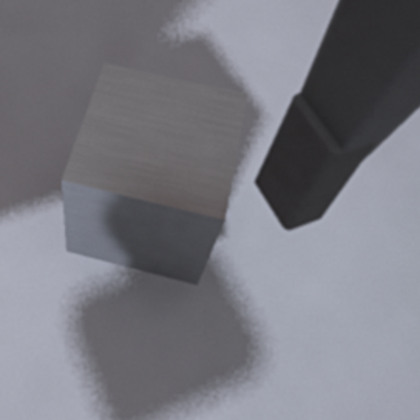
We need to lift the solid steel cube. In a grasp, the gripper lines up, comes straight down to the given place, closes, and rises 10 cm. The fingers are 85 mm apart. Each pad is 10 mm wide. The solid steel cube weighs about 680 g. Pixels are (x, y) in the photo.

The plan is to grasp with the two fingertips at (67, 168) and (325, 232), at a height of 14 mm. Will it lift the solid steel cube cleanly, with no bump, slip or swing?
Yes
